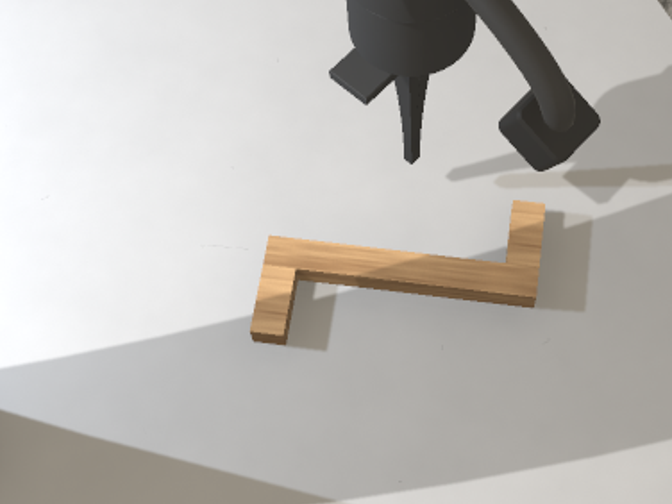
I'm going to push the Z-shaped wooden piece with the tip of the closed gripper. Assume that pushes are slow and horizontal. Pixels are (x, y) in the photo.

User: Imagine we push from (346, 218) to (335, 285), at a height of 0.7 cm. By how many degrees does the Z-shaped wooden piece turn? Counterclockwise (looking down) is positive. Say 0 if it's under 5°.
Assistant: 16
